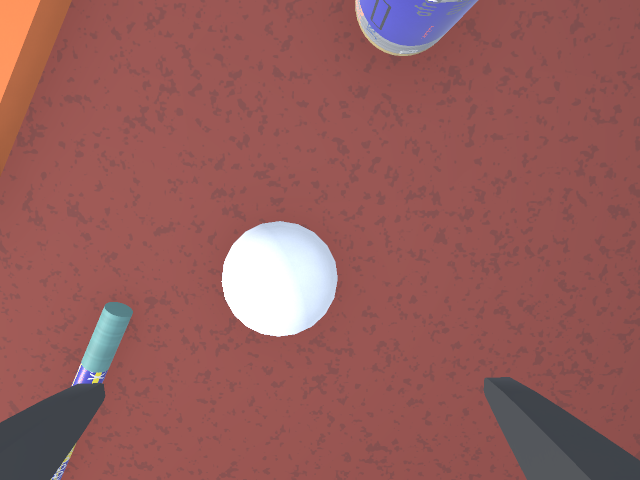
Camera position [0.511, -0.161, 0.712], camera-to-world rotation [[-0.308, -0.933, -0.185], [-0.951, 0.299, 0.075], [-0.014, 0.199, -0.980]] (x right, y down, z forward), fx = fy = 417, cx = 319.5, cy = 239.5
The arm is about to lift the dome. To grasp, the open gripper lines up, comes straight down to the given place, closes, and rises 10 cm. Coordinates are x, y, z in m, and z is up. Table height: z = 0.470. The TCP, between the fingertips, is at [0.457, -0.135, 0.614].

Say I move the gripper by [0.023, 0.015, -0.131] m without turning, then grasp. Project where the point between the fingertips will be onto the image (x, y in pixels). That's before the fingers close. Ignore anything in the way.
[273, 231]

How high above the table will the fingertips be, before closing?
0.012 m

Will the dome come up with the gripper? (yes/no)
no

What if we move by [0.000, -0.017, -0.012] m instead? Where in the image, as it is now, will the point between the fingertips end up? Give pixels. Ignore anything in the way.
[350, 348]

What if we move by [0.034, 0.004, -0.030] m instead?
[254, 245]

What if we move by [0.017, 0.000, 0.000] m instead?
[272, 329]

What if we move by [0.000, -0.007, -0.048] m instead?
[320, 311]
